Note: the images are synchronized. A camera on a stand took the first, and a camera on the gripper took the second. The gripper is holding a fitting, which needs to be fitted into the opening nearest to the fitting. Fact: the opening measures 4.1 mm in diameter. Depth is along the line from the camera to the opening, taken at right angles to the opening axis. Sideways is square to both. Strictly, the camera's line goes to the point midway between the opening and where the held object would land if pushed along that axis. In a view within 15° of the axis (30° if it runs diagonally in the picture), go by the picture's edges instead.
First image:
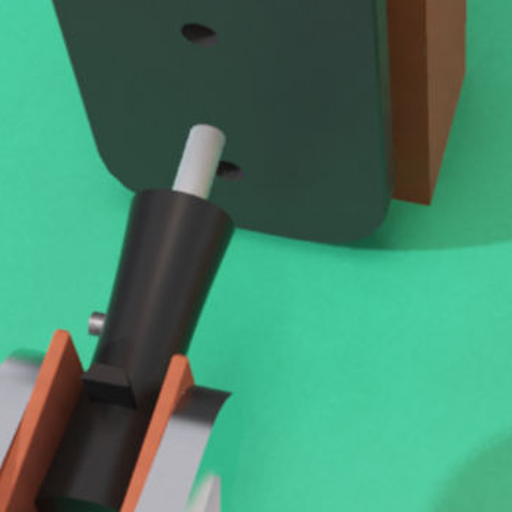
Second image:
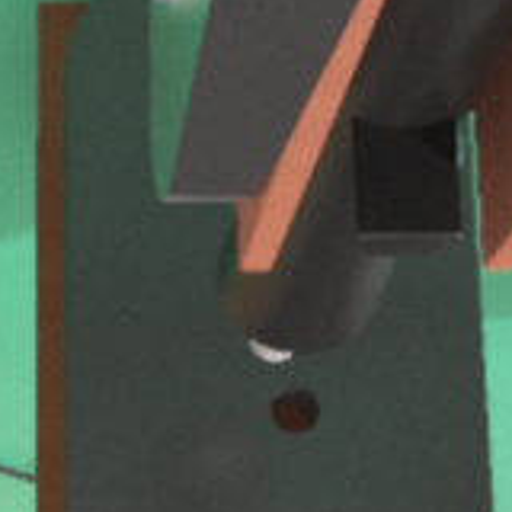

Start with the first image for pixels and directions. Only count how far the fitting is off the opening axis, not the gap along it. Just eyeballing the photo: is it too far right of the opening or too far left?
It's too far right.
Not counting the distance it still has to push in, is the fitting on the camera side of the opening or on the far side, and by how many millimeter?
On the far side, 0.7 mm.
